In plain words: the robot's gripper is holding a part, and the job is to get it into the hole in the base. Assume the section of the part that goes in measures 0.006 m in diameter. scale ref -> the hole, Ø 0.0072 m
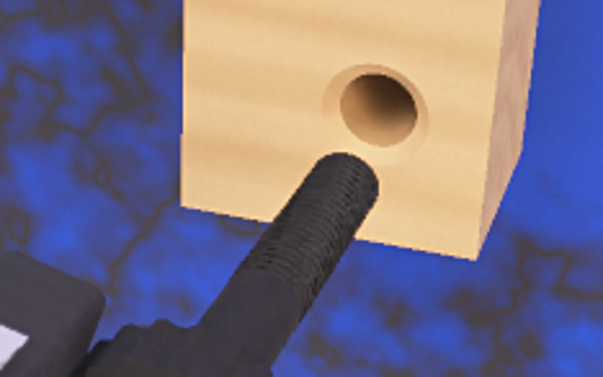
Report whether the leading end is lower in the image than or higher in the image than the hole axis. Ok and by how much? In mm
1 mm lower
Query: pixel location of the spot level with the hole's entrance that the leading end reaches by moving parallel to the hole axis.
[386, 120]
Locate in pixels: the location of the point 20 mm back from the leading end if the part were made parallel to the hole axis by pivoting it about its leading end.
[279, 285]
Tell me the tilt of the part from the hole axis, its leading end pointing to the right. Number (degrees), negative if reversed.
3
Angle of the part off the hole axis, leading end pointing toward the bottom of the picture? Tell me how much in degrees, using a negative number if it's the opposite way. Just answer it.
-3
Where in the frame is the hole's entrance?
[375, 115]
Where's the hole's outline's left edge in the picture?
[336, 115]
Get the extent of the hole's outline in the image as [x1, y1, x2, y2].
[336, 78, 413, 152]
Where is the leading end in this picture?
[346, 182]
